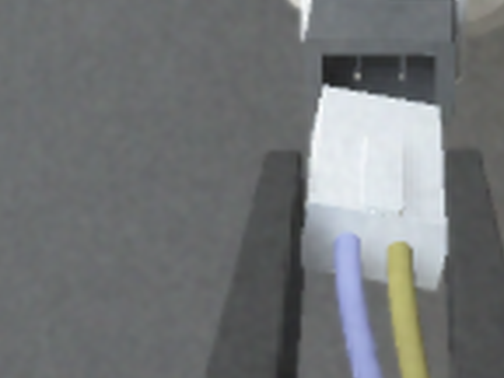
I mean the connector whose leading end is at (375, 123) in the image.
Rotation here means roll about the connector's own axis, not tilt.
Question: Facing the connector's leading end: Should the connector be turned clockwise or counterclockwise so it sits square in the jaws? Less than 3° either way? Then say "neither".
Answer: Clockwise
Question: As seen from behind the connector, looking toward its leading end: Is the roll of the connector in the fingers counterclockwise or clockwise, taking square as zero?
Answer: Clockwise
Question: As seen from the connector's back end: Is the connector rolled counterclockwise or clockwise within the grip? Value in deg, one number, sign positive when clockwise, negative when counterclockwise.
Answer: +13
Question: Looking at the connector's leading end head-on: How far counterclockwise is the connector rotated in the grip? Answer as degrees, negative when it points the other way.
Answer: +13
